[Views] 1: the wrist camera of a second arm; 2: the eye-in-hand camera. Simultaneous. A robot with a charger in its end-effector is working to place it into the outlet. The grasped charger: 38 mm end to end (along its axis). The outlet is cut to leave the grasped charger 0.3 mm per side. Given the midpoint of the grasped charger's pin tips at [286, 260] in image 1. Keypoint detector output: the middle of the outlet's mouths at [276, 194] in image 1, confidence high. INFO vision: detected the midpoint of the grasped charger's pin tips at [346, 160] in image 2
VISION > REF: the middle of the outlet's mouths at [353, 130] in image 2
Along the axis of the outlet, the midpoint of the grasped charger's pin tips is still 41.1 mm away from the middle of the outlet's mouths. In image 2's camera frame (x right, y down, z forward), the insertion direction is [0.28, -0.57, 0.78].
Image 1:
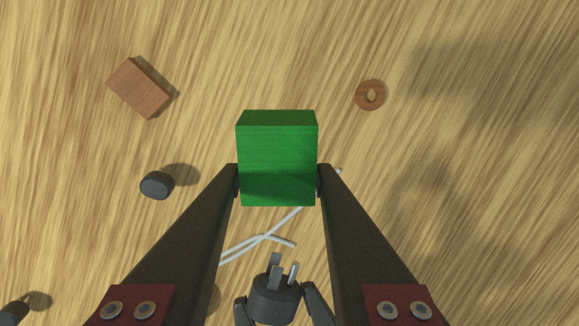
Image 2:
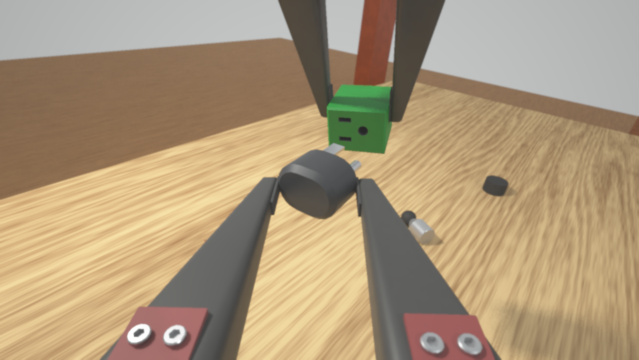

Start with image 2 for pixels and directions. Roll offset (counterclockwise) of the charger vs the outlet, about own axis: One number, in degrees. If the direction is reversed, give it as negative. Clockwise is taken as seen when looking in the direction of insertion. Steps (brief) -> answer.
Across its leading end, its midline runs from [332, 155] to [361, 165]
Matched to the outlet, that would run from [332, 157] to [361, 164]
So it's rolled about 6° clockwise
Answer: -6
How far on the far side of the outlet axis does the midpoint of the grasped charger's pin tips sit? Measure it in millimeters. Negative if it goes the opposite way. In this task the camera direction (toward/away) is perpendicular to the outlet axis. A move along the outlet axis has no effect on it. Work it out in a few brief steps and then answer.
Image 2: leading end at [346, 160], outlet at [353, 130]
Image 1: leading end at [286, 260], outlet at [276, 194]
Let g be the gap along the axis, d the offset away from image 2's camera, and s the offset to the right in image 2
s ≈ 3.5 mm
In image 2 it looks 14.8 mm out along the axis: 0.48 g + 0.88 d - 0.02 s = 14.8
In image 1 it looks 37.8 mm out along the axis: 0.87 g - 0.47 d - 0.15 s = 37.8
Solving: g = 41.1 mm, d = -5.5 mm
Answer: -5.5
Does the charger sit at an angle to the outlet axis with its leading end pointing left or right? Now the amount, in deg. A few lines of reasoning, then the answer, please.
Leading end at [346, 160]
30 mm back along its center line: [313, 186]
If it were straight, that would be at [331, 196]
The difference has a component of 20.5 px left
At about 2.32 px/mm, that's 20.5 / 2.32 = 8.8 mm
Its back end leans asin(8.8 / 30) = 17° that way, so its leading end points right
Answer: Right, 17 deg
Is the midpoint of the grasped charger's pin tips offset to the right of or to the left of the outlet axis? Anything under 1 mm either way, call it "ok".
Right
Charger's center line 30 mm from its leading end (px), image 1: [272, 302]
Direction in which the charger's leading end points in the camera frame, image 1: [0.27, -0.91, -0.30]
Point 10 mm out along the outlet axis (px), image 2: [349, 137]
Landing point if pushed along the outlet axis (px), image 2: [361, 125]
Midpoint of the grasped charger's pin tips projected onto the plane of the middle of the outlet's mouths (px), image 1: [286, 197]
